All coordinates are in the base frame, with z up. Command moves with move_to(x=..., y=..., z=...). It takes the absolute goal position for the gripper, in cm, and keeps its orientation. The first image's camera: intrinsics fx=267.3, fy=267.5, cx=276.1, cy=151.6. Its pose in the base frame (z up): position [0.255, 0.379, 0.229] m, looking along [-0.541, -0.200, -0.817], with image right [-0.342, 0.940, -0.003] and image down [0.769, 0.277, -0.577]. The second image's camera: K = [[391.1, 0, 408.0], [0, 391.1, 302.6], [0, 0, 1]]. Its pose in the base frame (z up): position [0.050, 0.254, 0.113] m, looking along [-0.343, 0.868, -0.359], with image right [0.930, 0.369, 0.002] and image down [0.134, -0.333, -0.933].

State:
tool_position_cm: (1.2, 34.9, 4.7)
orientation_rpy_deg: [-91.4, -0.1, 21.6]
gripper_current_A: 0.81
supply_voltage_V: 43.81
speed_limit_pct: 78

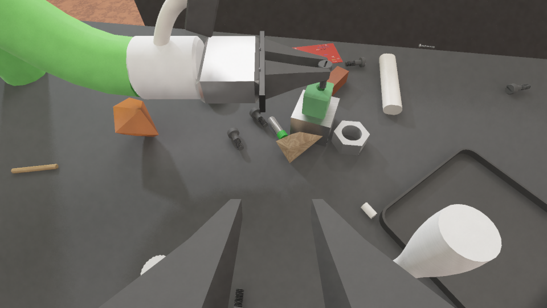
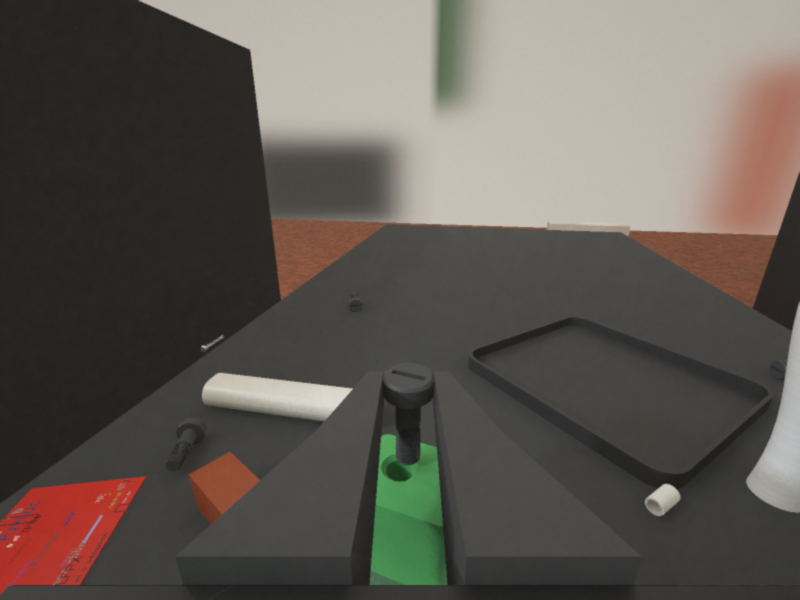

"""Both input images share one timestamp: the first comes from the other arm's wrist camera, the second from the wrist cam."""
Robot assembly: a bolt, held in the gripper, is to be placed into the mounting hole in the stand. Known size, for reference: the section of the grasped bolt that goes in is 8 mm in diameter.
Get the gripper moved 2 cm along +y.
move_to(x=1.2, y=36.9, z=4.7)
